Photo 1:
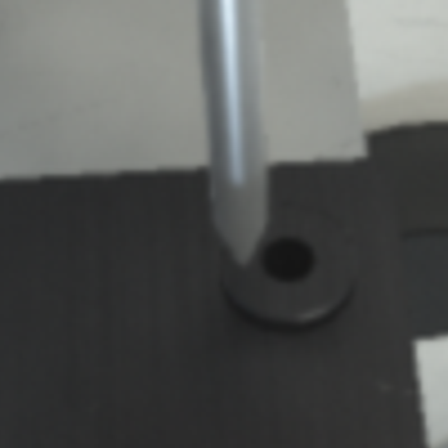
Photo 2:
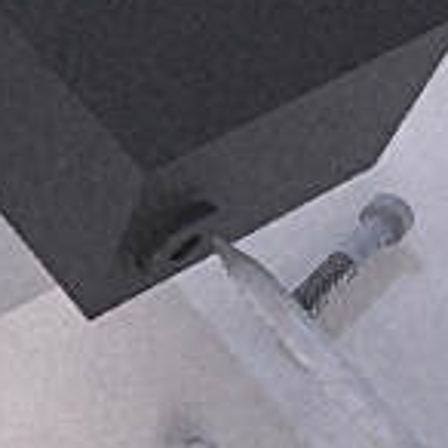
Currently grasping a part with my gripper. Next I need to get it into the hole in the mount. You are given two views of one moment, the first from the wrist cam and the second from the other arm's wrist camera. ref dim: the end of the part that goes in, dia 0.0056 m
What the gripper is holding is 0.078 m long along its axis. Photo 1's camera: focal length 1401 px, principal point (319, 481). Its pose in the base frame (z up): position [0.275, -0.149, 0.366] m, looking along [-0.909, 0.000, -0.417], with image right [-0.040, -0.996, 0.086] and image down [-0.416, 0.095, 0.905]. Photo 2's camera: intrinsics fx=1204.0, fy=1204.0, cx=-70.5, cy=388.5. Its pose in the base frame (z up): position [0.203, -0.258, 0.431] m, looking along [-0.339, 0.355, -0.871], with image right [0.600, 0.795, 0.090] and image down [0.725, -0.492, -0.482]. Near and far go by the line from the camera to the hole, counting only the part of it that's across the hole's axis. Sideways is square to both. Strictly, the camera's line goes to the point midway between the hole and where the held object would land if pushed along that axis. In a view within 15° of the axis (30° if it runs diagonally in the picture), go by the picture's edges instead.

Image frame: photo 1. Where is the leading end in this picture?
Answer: (242, 262)

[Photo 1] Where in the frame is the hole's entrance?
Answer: (288, 259)

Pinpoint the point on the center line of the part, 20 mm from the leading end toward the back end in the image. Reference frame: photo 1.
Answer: (236, 144)

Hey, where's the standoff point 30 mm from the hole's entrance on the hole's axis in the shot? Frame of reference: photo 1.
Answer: (287, 70)

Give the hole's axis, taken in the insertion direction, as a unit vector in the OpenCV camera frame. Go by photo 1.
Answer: [-0.02, 0.42, 0.91]

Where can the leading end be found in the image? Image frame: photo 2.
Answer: (213, 237)

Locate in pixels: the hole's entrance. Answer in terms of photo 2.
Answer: (185, 248)

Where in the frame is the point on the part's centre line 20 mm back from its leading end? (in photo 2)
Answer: (297, 330)

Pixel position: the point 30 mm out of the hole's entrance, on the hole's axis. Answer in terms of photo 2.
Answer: (312, 392)

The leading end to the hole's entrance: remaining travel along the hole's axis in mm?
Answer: 0.8 mm

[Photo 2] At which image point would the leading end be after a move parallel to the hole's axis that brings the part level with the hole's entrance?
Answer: (210, 233)

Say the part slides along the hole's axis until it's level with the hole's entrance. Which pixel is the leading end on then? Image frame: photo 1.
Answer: (242, 266)

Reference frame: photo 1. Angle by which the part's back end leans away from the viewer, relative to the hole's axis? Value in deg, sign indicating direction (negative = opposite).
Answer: 0

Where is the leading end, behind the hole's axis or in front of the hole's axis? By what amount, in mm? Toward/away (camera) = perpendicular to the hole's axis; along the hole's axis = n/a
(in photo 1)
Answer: 0.8 mm in front
